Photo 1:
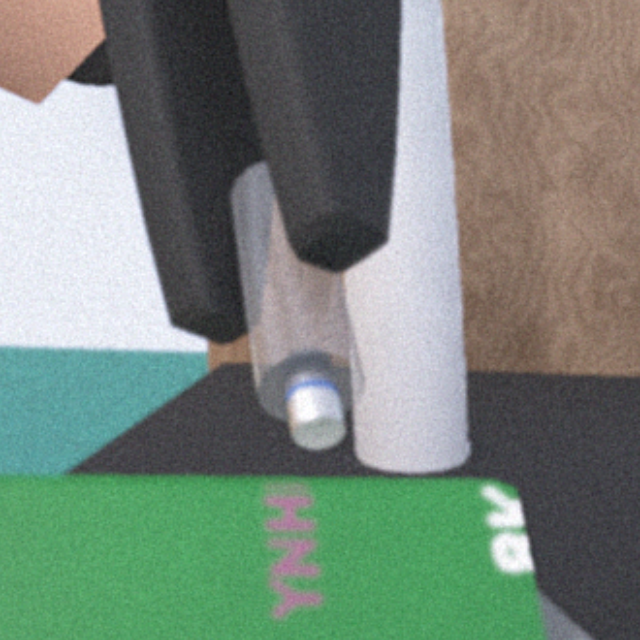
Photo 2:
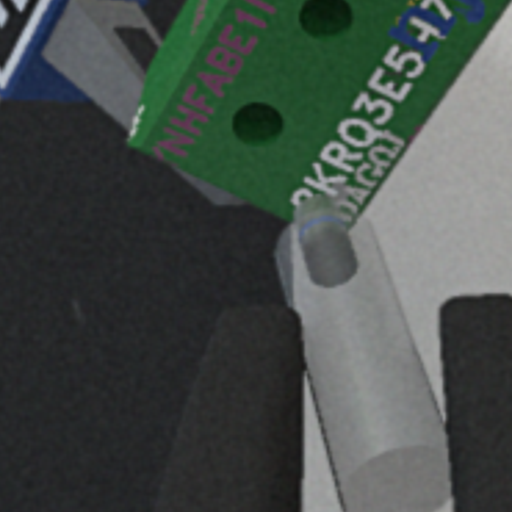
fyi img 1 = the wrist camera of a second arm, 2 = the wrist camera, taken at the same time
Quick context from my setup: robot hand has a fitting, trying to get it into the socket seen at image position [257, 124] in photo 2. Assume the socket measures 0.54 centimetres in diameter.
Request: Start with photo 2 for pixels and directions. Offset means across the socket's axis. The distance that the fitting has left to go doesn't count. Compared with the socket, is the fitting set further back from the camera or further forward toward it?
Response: Further back
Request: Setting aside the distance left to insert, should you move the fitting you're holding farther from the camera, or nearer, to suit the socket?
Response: Nearer
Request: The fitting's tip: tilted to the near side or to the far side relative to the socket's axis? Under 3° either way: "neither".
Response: Near side
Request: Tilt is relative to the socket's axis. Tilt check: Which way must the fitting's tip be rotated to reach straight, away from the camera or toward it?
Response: The tip must be rotated 6° away from the camera.
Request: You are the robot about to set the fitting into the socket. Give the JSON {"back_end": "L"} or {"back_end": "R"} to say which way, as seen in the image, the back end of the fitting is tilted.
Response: {"back_end": "R"}
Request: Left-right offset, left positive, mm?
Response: -6.4 mm
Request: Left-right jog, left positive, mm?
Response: 6.4 mm
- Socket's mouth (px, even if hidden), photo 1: (349, 526)
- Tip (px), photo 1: (318, 432)
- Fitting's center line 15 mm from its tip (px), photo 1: (297, 311)
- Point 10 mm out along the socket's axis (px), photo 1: (336, 408)
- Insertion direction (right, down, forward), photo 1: [0.00, 0.81, -0.59]
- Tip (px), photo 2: (316, 212)
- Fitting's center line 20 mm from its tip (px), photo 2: (362, 364)
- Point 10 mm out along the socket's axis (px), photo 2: (251, 177)
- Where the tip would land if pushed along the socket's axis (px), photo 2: (318, 152)
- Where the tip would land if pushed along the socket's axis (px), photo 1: (331, 557)
